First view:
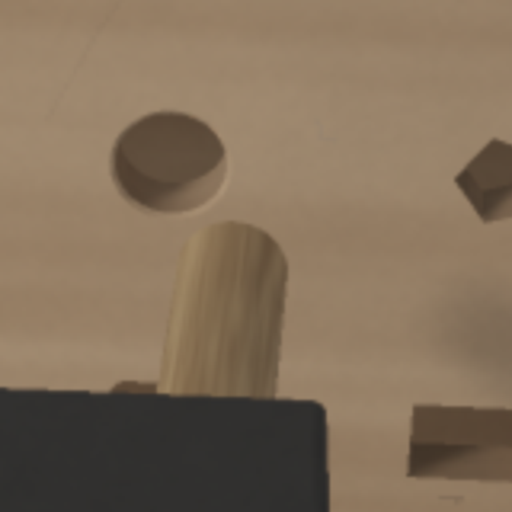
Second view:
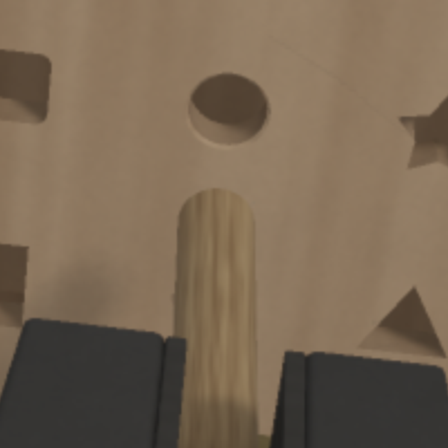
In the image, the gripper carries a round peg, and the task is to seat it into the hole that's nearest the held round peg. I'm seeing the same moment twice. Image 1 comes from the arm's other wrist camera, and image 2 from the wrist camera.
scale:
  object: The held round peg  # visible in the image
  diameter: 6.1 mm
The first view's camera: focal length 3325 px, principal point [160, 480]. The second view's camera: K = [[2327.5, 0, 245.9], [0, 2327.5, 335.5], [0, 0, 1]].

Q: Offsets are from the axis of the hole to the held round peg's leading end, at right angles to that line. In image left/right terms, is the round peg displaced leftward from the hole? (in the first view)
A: No
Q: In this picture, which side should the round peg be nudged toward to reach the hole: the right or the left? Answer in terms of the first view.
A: It should be nudged toward the left.
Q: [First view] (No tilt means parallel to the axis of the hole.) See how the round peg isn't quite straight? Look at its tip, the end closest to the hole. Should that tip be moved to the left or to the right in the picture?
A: Left
